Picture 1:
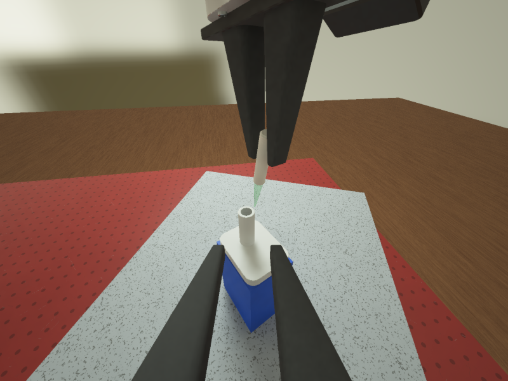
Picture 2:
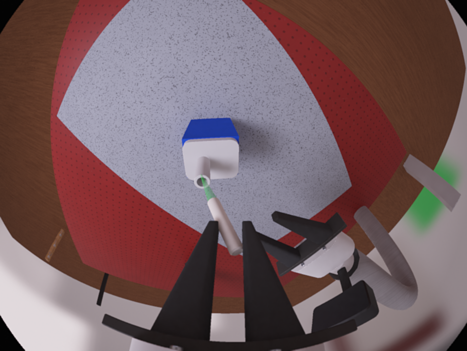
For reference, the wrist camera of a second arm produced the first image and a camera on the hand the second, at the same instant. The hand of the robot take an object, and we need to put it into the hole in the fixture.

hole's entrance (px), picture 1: [246, 211]
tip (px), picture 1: [254, 206]
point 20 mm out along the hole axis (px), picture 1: [245, 194]
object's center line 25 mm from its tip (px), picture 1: [257, 190]
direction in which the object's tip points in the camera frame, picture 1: [-0.09, 0.61, 0.79]
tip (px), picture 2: [201, 174]
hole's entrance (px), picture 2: [202, 182]
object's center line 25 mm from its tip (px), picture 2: [208, 191]
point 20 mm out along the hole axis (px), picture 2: [201, 195]
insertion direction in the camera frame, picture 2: [-0.14, -0.52, 0.84]
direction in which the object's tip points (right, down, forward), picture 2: [-0.40, -0.55, 0.73]
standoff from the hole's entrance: 2 mm
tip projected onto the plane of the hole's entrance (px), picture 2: [201, 173]
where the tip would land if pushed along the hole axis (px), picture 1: [254, 207]
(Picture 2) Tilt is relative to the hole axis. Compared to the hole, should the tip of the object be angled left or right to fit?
Right.
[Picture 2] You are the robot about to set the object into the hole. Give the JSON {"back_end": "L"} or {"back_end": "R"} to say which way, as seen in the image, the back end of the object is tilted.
{"back_end": "R"}
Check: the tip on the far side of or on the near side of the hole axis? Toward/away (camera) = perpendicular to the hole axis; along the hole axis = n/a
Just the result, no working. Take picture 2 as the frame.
near side
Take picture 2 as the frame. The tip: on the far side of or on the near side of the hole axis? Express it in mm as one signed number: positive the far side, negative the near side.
-9
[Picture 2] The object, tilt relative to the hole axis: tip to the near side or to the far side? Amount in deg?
near side, 2°
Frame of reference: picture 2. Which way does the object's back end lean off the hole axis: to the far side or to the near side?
far side
